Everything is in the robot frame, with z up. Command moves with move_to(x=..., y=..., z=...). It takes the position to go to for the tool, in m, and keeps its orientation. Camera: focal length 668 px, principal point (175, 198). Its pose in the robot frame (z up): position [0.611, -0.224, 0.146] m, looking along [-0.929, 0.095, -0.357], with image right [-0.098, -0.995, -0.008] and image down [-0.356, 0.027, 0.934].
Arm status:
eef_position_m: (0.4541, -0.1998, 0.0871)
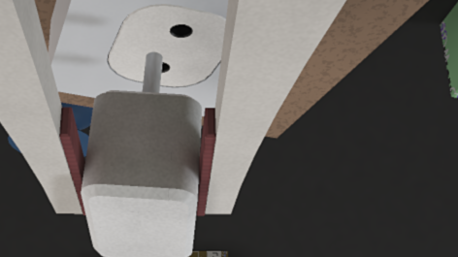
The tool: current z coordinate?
0.0871
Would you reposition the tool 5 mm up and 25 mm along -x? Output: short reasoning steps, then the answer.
Now at (0.4541, -0.1998, 0.0871)
Move by (-0.0250, 0.0000, 0.0050)
x: 0.4541 - 0.0250 = 0.4291
y: -0.1998 + 0.0000 = -0.1998
z: 0.0871 + 0.0050 = 0.0921
Answer: move_to(x=0.4291, y=-0.1998, z=0.0921)
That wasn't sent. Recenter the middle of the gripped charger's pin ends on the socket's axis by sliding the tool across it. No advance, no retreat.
move_to(x=0.4523, y=-0.2036, z=0.0871)
